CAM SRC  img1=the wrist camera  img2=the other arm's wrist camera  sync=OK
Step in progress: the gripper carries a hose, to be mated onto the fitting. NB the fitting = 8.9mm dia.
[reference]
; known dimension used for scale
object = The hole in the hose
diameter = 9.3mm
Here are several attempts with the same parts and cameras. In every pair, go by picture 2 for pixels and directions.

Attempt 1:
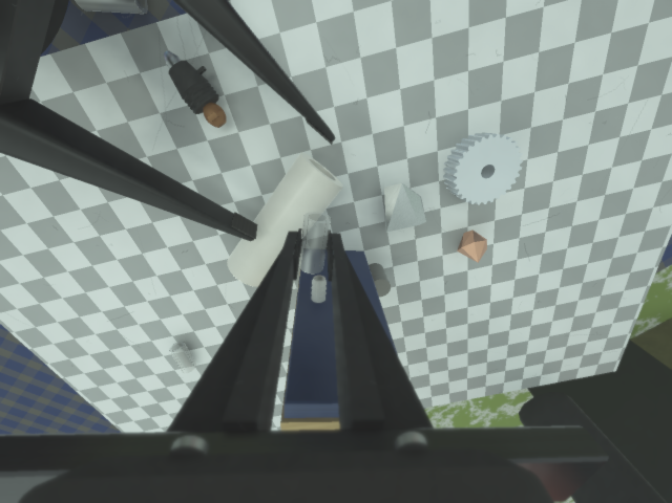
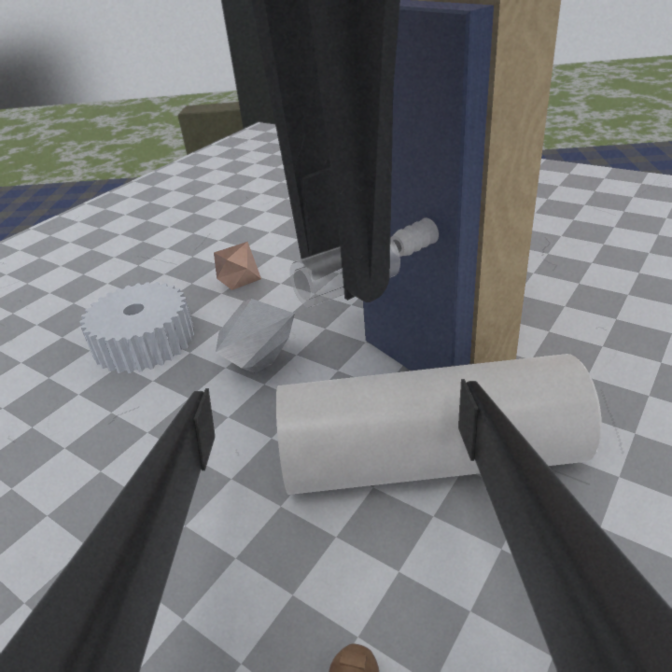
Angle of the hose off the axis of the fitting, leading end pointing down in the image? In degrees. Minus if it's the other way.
5

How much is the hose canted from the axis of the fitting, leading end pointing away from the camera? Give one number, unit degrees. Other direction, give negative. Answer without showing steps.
-2

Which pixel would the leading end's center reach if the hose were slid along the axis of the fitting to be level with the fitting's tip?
(407, 245)

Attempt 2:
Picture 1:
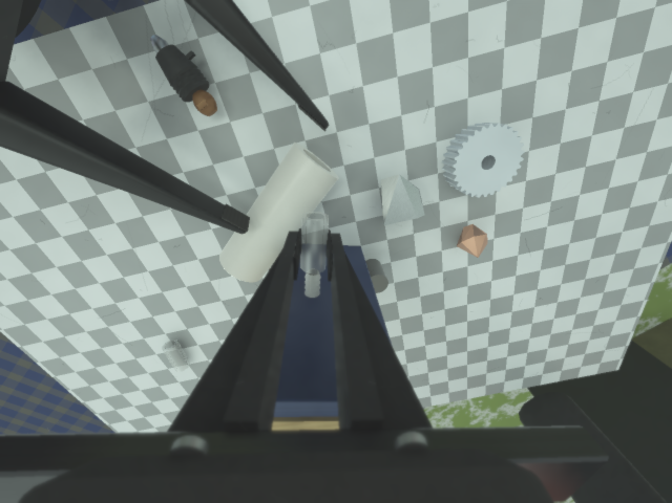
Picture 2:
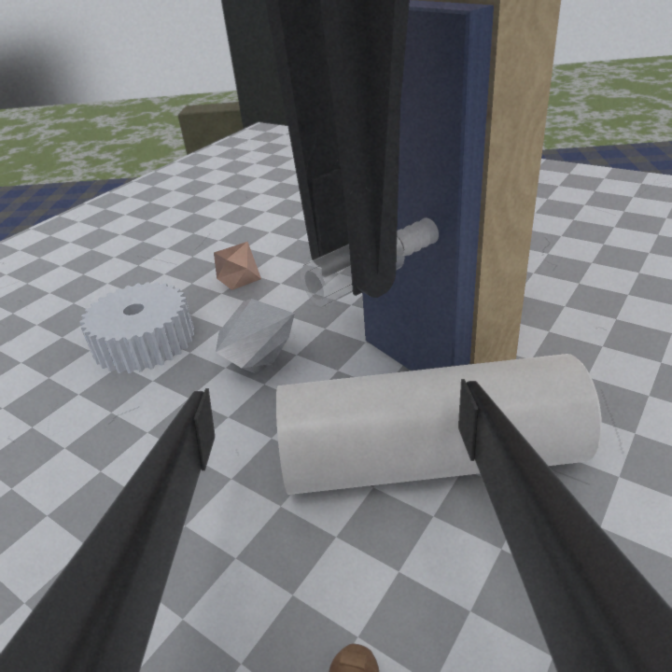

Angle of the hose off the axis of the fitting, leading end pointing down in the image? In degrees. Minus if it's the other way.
0

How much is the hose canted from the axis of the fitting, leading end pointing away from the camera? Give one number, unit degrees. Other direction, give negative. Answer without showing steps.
0

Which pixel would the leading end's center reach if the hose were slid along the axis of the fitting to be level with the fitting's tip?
(396, 246)

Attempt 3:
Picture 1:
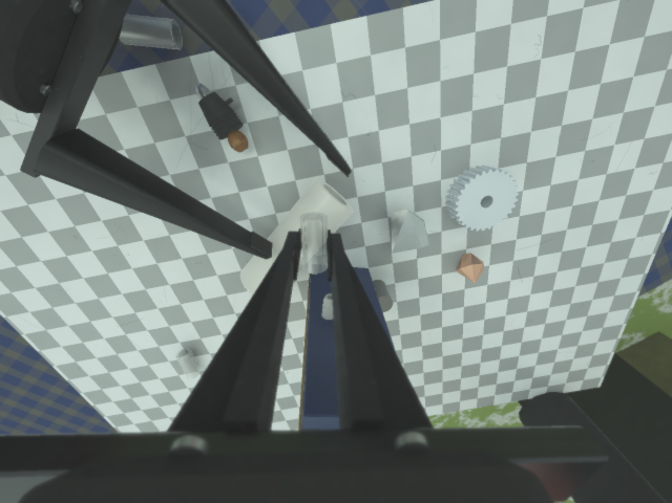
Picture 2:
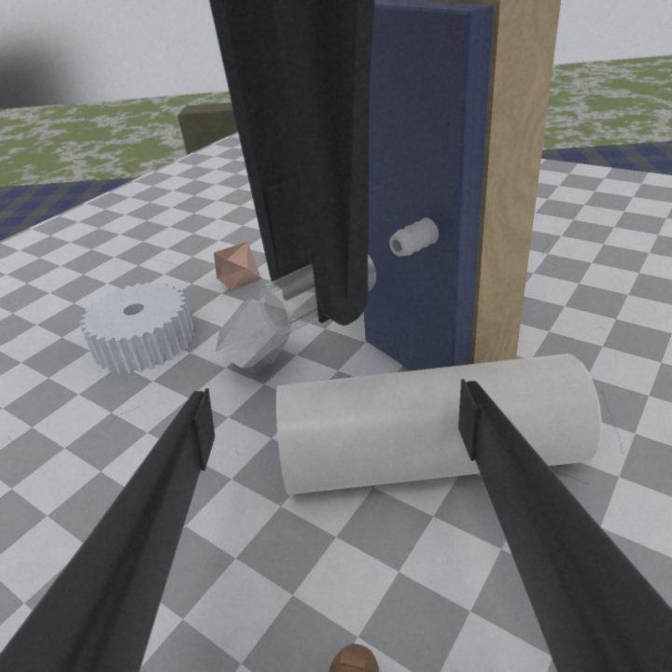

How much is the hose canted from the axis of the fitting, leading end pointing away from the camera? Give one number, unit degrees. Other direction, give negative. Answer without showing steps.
7

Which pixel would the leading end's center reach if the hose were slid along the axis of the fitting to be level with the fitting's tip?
(423, 237)

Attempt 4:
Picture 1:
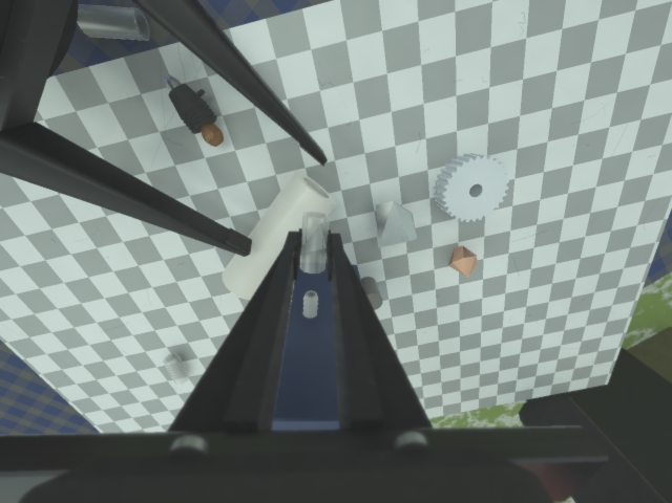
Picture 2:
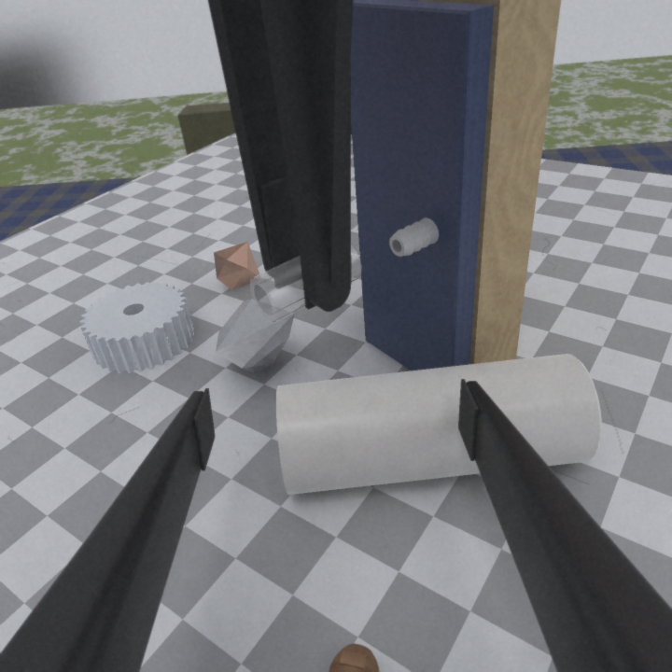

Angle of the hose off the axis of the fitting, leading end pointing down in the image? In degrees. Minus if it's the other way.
-1

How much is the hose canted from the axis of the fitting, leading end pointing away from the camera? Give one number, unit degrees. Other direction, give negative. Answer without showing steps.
-2

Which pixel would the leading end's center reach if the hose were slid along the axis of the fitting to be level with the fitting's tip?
(396, 235)

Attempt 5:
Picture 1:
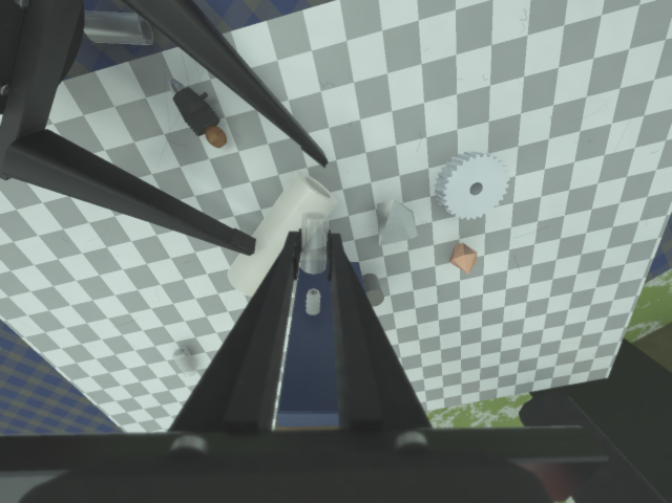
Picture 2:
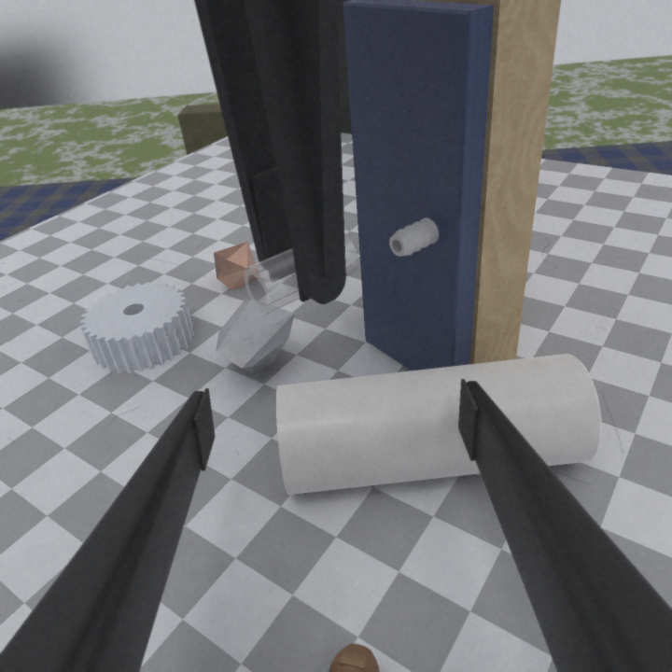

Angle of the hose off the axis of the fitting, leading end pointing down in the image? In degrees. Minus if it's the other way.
0

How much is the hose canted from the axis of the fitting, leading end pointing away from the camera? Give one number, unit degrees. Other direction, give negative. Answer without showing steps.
0

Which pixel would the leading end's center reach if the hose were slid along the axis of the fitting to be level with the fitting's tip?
(398, 226)

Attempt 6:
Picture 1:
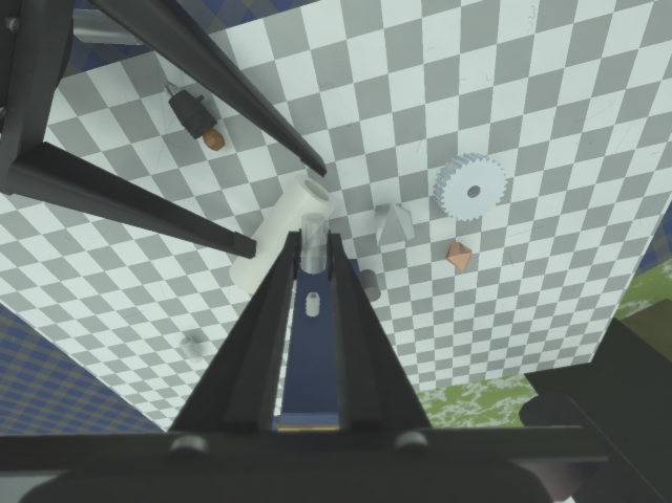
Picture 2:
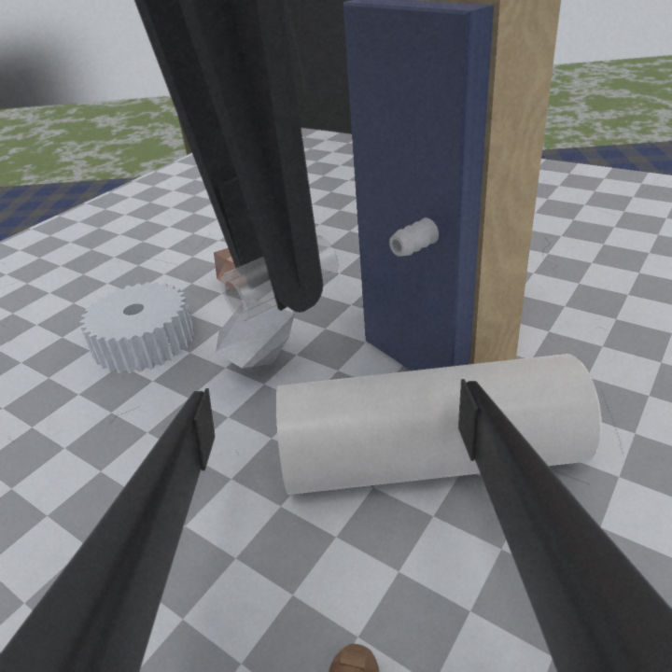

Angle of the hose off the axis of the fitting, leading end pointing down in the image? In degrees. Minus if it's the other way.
0

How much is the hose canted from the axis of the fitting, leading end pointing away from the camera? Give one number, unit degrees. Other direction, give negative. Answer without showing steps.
0

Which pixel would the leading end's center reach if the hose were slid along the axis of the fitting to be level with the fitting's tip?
(397, 223)
